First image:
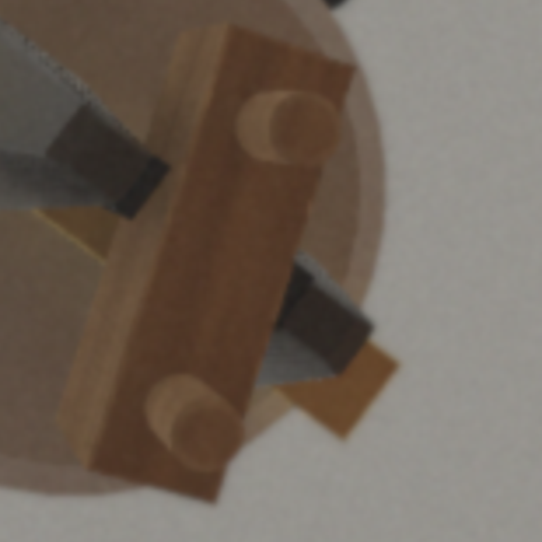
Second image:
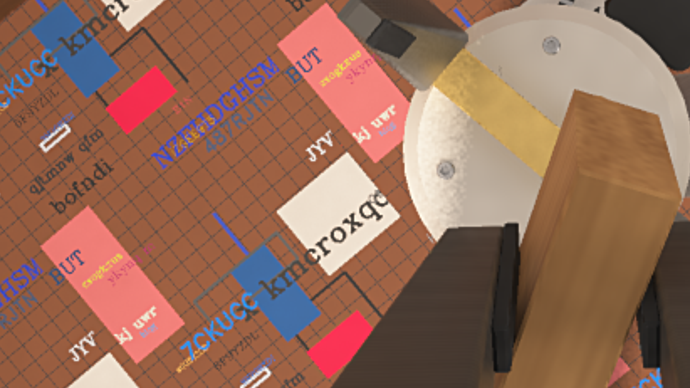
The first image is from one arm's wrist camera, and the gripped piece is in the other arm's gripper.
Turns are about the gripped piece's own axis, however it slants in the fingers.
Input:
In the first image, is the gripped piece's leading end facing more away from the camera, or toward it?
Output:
Toward
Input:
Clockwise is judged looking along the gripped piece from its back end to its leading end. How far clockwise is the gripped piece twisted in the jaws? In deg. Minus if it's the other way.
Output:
20
